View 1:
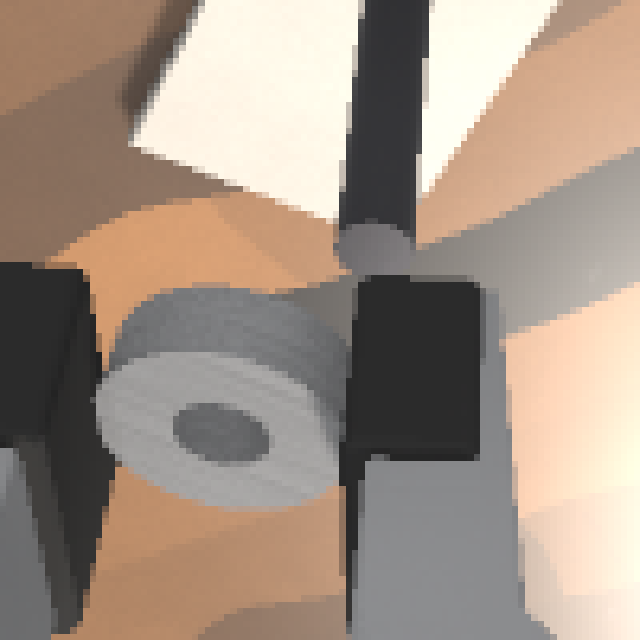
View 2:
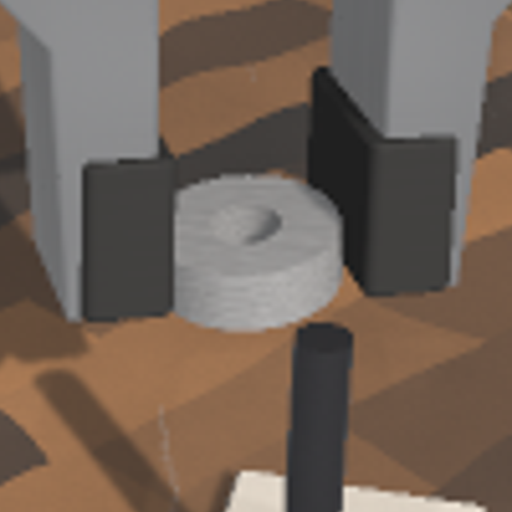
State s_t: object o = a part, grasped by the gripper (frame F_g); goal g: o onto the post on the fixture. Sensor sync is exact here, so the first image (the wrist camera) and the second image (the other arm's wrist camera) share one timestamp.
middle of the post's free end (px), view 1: [374, 251]
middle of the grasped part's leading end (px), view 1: [240, 366]
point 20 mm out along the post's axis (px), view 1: [357, 438]
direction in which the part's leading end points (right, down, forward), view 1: [0.11, -0.73, 0.68]
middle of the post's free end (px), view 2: [323, 337]
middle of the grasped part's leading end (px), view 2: [247, 279]
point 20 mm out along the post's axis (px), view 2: [334, 174]
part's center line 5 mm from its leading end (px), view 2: [245, 239]
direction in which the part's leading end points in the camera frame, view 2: [0.06, 0.89, 0.46]
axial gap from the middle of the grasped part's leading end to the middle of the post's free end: 10.2 mm
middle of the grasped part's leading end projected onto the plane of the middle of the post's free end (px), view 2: [243, 361]
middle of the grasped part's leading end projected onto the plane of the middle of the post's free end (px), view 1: [254, 275]
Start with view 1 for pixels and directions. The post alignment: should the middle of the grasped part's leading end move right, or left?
right
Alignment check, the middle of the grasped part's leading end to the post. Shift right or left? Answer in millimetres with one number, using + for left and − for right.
-9.6
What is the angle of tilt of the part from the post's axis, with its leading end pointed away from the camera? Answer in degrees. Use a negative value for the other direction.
-3
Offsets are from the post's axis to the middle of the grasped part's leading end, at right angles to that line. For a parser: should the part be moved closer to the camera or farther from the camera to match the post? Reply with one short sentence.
It should be moved closer to the camera.
